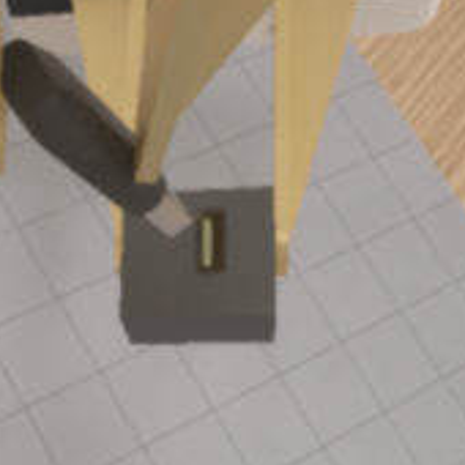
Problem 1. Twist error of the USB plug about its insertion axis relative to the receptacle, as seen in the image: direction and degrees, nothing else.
counterclockwise 30°
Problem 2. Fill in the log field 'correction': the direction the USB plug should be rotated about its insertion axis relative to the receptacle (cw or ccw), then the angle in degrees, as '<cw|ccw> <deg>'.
cw 30
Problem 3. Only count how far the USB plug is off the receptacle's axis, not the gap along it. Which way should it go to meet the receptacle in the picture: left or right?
Right
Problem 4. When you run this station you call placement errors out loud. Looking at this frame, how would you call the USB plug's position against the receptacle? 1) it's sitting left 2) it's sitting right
1
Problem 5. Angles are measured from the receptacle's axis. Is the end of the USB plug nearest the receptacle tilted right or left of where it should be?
right
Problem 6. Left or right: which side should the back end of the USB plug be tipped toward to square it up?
Right
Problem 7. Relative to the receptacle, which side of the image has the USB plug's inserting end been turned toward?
Right
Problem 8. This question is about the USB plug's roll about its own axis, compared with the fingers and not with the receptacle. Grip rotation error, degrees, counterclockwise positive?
+31°
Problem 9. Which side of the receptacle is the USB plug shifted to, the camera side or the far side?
The camera side, 4 mm.
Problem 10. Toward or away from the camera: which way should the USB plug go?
Away from the camera
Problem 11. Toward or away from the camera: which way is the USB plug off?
Toward the camera
